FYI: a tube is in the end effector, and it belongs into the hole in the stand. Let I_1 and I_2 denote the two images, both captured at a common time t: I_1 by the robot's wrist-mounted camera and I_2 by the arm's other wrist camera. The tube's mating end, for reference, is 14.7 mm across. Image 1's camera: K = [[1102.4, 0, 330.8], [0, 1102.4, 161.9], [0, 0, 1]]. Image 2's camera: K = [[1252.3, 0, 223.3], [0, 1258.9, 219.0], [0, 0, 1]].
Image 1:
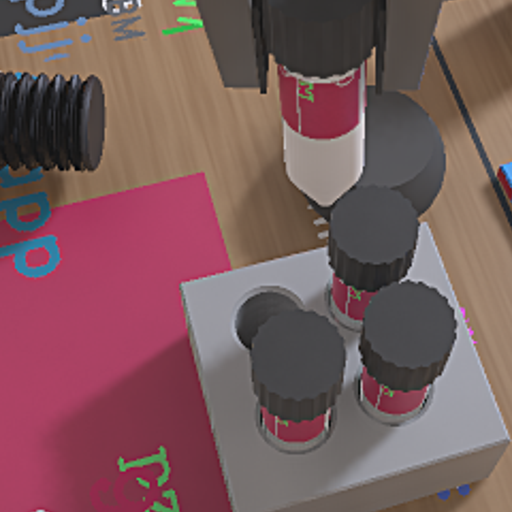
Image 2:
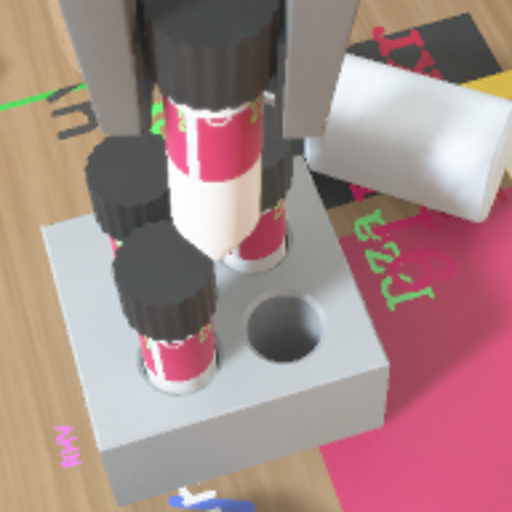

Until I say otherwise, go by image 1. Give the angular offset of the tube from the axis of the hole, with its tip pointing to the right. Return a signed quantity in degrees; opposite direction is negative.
2.8

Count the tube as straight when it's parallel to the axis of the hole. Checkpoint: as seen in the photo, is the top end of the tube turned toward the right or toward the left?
left

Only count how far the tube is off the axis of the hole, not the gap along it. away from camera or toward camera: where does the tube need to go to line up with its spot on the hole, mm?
toward camera, 8.6 mm

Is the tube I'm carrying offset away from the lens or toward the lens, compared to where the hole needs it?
It's offset away from the lens.

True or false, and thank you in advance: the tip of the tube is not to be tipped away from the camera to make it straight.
False

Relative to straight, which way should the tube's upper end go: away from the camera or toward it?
Its upper end should go toward the camera.

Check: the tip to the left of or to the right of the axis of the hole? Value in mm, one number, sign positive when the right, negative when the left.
11.2
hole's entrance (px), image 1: [269, 321]
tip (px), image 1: [325, 198]
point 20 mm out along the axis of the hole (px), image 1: [268, 284]
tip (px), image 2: [217, 250]
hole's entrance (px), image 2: [284, 325]
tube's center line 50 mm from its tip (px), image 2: [212, 68]
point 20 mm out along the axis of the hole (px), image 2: [282, 275]
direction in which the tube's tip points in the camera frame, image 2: [0.01, 0.53, 0.85]
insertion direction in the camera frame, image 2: [0.06, 0.56, 0.83]
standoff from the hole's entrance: 42.9 mm
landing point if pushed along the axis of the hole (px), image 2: [230, 364]
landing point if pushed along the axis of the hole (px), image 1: [318, 287]

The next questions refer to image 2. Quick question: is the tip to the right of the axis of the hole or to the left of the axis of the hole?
left

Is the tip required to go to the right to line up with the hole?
yes
